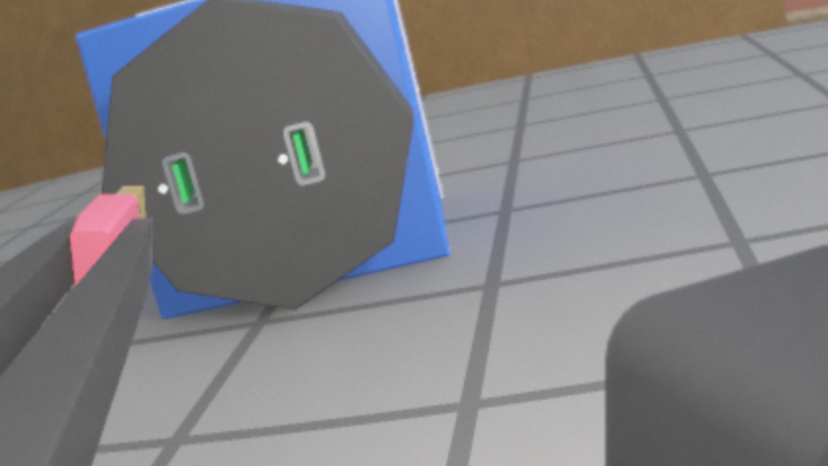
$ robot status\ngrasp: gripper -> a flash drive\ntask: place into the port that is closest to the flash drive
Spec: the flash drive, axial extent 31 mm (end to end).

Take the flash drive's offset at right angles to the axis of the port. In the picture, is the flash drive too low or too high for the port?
It's too high in the picture.
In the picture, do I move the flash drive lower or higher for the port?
Move it lower in the picture.
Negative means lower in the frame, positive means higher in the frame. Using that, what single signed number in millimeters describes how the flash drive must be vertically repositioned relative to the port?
-3.4 mm
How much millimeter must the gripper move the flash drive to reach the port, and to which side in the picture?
1.0 mm to the right
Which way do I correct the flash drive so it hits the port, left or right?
right
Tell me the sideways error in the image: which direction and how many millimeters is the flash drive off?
Left, 1.0 mm
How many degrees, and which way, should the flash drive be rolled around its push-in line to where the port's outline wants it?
14° counterclockwise.
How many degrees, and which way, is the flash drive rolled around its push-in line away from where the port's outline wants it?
14° clockwise.
